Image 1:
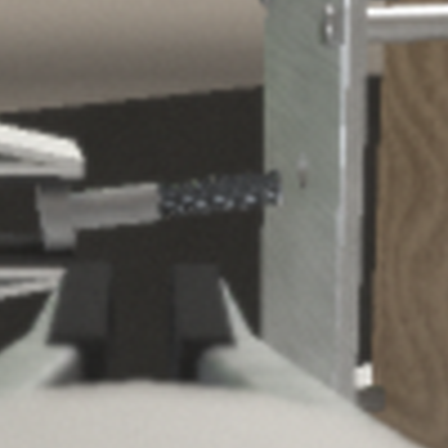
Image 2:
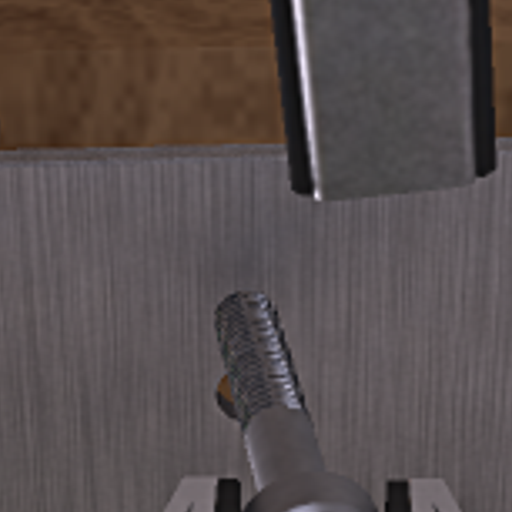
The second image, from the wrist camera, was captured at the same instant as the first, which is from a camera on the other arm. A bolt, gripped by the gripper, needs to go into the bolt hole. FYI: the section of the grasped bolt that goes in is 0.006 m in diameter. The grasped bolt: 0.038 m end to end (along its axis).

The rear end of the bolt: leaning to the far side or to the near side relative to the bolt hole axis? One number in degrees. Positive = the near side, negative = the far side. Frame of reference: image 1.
-5
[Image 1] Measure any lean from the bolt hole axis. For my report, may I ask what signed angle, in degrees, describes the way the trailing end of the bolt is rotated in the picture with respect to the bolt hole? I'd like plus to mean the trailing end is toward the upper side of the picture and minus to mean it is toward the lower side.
-4°
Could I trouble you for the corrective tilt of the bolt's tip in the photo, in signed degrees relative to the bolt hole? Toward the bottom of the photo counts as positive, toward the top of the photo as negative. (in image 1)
+4°
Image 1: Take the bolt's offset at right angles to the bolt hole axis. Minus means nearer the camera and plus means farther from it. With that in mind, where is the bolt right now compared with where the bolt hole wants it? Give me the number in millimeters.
-11.4 mm
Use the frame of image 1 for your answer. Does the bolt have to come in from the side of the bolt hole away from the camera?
No
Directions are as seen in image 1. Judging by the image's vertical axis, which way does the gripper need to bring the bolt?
Up
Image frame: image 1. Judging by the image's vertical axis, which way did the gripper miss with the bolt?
Down
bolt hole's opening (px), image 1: [302, 170]
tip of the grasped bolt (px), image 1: [281, 186]
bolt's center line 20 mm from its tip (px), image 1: [154, 201]
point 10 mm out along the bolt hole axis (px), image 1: [242, 173]
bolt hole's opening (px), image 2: [249, 394]
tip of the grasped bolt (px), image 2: [244, 316]
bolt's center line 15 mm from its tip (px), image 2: [270, 404]
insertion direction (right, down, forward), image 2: [-0.08, -0.48, 0.87]
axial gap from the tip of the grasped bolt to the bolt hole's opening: 6.0 mm
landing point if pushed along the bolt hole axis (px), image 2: [241, 287]
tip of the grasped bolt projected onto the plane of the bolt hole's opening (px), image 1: [319, 184]
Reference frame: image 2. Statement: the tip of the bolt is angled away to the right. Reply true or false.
false
